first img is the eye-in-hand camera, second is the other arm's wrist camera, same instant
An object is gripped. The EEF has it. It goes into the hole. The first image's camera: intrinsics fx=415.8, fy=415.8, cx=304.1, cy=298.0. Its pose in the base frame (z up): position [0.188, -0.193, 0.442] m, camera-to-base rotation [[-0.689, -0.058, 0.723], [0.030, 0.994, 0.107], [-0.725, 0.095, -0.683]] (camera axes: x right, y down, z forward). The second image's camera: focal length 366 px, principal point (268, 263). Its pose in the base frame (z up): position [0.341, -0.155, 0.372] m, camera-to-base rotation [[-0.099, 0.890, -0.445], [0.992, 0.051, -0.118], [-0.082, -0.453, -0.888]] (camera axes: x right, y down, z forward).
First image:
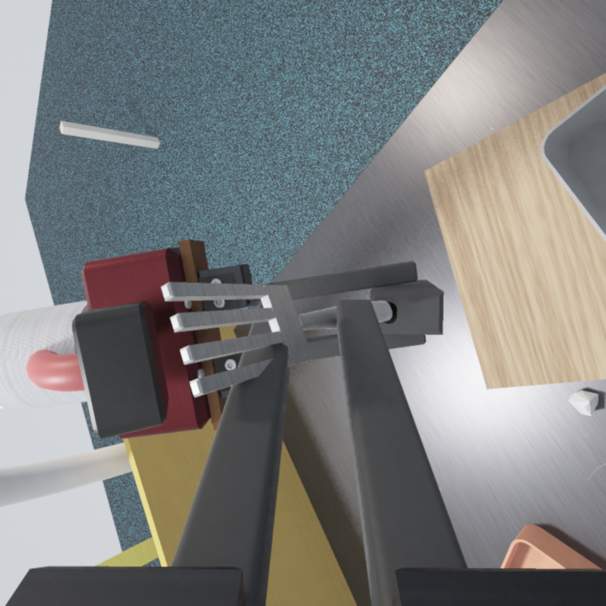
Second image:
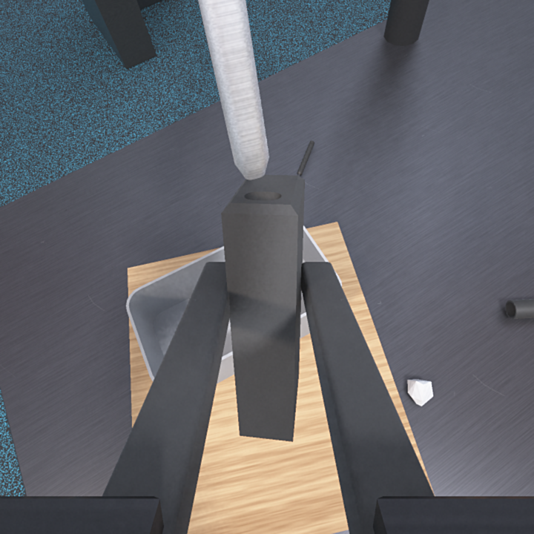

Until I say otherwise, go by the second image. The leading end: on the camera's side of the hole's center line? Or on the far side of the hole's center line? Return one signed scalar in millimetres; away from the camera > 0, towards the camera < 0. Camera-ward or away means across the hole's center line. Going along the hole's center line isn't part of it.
-0.4
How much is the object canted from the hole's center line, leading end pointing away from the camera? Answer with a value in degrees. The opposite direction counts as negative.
+15
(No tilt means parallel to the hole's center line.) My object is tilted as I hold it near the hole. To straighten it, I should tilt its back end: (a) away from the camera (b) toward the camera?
a
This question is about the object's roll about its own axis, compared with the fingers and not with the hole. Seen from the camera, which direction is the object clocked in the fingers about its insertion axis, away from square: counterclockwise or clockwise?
counterclockwise
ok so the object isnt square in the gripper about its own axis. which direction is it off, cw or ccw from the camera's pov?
ccw
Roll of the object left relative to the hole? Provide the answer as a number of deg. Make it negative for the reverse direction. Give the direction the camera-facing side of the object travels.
-23
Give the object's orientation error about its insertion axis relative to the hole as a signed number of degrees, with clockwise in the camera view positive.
-23°
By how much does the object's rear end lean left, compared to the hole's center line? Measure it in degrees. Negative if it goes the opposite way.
+8
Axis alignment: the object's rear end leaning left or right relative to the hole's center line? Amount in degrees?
8° left
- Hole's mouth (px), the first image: (388, 312)
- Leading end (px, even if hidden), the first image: (386, 310)
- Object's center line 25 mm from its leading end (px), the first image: (366, 313)
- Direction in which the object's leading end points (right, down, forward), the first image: [0.46, -0.01, 0.89]
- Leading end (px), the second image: (254, 175)
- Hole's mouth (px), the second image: (262, 195)
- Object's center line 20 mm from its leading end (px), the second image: (238, 85)
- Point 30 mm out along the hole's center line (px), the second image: (259, 53)
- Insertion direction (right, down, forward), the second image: [0.02, 0.88, 0.47]
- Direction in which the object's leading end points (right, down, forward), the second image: [0.14, 0.72, 0.68]
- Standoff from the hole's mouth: 5.2 mm
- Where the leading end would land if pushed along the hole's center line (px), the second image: (255, 196)
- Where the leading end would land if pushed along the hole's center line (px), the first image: (387, 308)
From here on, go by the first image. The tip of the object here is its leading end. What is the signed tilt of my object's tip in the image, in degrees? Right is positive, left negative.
16°
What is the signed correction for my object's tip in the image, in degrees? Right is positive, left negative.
-16°
